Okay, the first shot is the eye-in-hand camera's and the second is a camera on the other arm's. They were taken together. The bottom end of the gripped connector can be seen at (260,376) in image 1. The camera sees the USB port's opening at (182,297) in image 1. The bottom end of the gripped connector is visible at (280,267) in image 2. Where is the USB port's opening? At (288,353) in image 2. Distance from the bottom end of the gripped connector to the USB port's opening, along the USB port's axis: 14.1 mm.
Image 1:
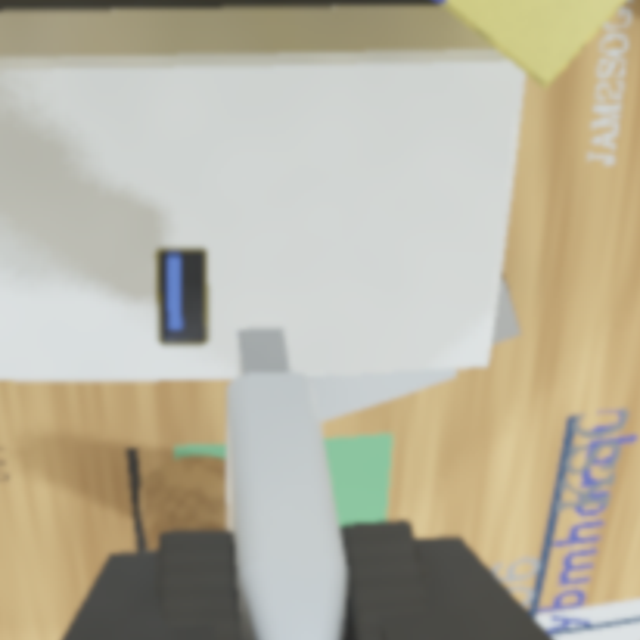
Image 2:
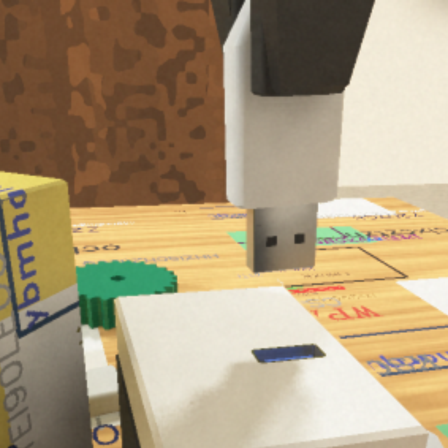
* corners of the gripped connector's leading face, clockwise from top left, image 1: (237,327), (284,325), (282,422), (238,424)
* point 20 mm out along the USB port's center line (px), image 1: (184,415)
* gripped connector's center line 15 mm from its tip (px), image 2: (282,183)
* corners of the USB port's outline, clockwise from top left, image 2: (252,350), (314,344), (325,356), (260,362)
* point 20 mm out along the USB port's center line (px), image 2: (297,247)
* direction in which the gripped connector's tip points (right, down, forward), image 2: [0.02, 0.87, 0.49]
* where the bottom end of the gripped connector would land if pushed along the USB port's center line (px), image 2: (275,336)
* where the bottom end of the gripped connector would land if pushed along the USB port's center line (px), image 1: (252,297)
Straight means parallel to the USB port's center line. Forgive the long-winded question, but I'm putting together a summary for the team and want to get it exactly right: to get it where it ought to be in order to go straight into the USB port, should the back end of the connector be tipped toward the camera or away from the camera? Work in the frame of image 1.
Away
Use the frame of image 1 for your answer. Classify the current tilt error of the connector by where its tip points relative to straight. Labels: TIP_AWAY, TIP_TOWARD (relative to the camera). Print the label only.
TIP_AWAY
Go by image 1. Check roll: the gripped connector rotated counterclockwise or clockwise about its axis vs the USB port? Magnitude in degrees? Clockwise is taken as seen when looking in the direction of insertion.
0.6° counterclockwise
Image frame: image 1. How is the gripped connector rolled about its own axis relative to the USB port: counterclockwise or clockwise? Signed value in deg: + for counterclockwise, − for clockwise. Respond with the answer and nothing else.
0.6
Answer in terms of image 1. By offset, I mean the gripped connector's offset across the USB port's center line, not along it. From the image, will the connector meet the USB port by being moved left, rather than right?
Yes
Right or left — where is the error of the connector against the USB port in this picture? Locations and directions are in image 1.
Right
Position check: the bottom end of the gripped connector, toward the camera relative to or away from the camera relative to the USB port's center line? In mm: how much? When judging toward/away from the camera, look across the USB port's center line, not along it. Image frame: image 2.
7.1 mm away
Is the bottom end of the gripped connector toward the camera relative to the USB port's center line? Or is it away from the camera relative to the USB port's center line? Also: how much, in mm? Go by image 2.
7.1 mm away
